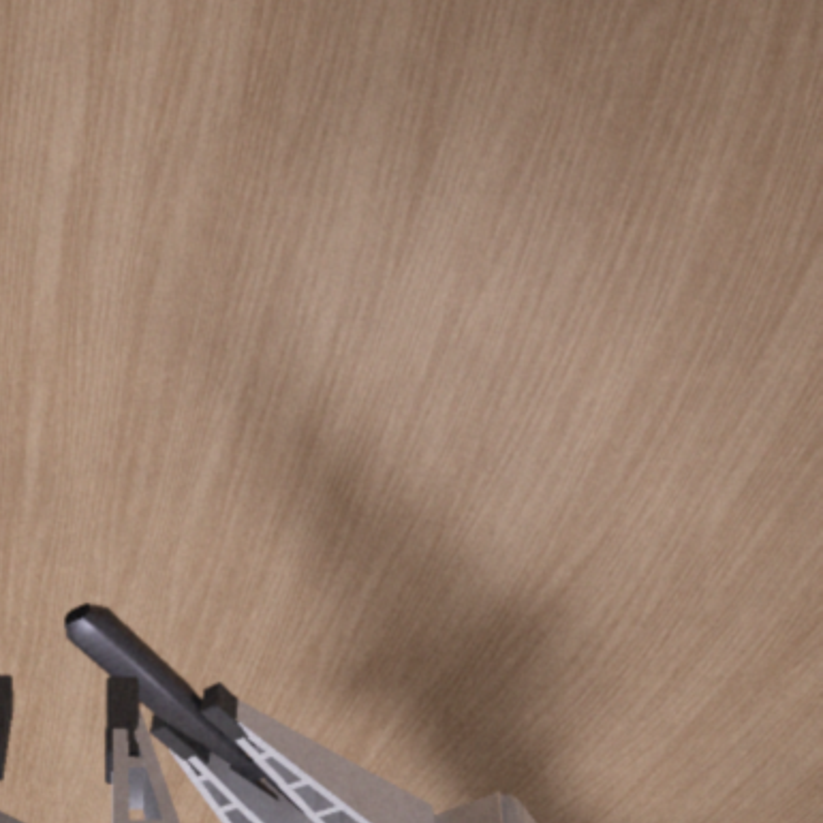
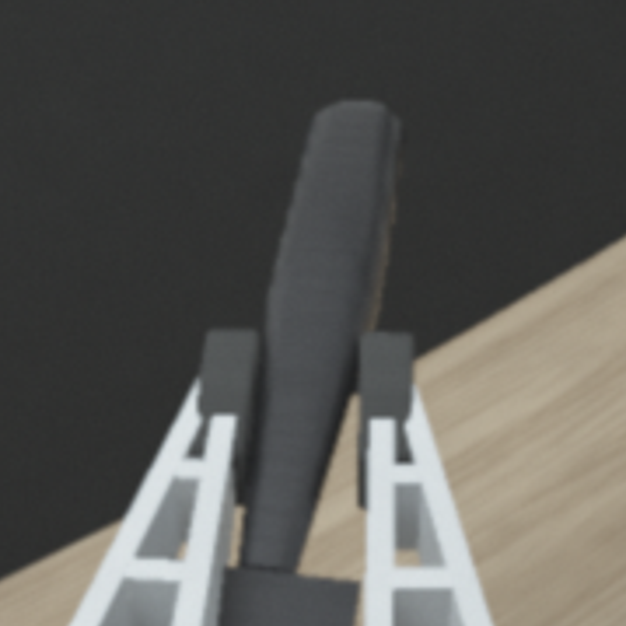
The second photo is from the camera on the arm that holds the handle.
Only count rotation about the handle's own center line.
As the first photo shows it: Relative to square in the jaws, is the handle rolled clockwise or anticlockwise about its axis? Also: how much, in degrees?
0°
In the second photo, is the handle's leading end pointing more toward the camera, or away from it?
away
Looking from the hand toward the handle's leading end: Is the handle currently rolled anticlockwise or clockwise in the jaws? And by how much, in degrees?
0°
